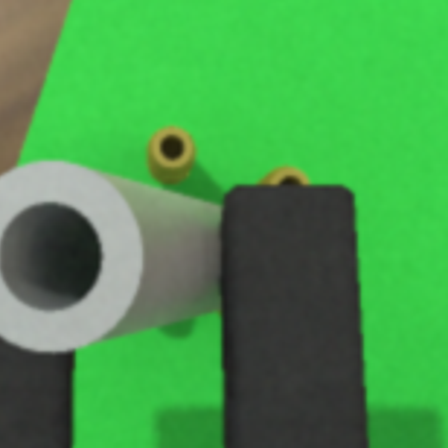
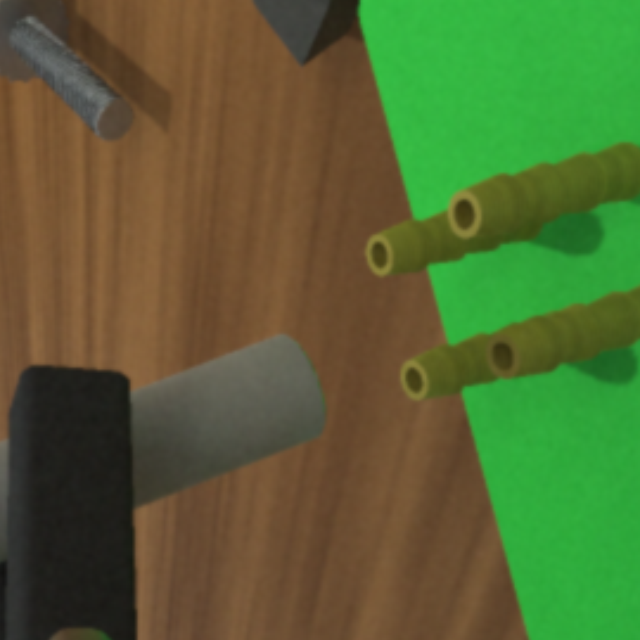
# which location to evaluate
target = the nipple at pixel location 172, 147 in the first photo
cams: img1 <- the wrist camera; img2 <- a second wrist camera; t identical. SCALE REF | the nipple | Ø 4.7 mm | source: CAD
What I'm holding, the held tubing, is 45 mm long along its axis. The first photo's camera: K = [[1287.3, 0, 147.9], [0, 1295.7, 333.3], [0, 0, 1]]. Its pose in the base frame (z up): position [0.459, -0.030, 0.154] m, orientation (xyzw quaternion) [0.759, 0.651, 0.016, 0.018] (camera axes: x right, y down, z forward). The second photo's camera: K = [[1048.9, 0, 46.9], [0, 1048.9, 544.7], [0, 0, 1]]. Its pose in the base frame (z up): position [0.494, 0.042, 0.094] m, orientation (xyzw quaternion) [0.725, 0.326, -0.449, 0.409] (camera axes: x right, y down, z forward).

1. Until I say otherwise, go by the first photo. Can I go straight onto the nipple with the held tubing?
Not yet. Tilt the held tubing's rear end 11° right, pivoting on its leading end. Move the held tubing 0.002 m left and 0.010 m up in the image. Then push it straight on.
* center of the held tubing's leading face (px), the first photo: (202, 258)
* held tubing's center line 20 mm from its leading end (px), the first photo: (154, 257)
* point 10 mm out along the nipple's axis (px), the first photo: (174, 136)
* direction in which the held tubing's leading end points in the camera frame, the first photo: [0.20, -0.06, 0.98]
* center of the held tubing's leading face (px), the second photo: (300, 385)
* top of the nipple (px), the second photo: (379, 255)
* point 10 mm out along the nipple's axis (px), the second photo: (282, 281)
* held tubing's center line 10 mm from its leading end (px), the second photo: (186, 429)
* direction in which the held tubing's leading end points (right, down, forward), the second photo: [0.93, -0.36, 0.08]
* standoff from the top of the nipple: 0.014 m
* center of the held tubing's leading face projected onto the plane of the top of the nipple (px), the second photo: (444, 341)
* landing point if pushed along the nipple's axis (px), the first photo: (195, 259)
